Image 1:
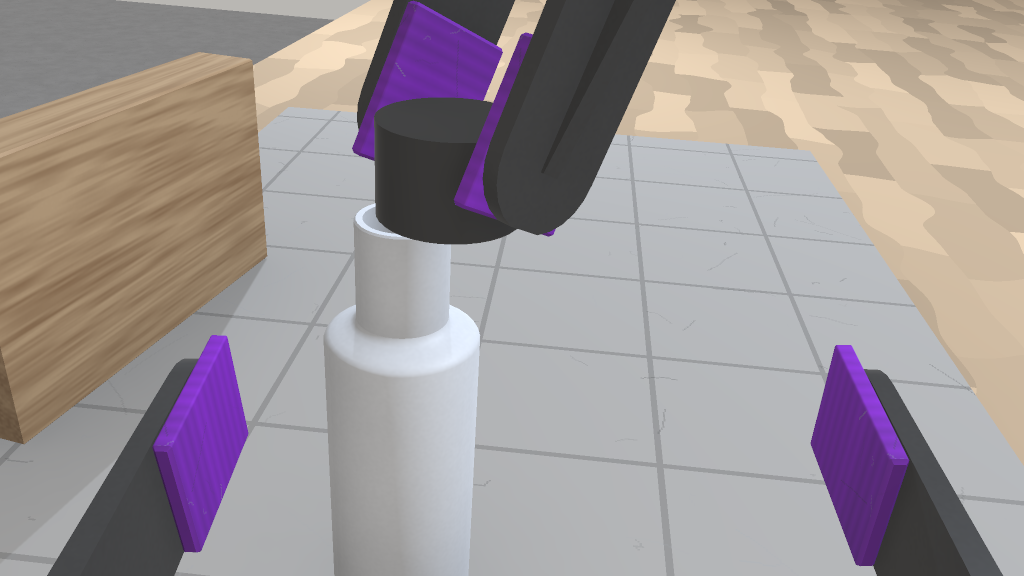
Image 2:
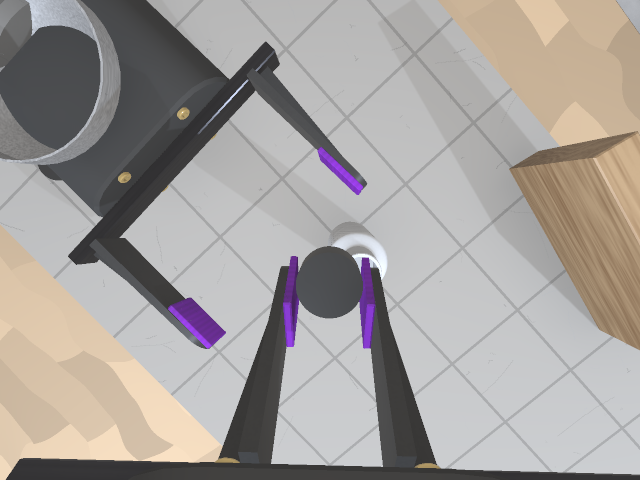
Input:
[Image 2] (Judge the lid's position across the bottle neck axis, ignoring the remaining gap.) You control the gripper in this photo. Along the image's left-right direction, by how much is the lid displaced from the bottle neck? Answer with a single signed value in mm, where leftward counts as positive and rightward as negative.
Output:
+11.9 mm
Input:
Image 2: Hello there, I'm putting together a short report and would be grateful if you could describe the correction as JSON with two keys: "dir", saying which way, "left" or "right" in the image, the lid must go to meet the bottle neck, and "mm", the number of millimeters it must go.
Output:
{"dir": "right", "mm": 11.9}
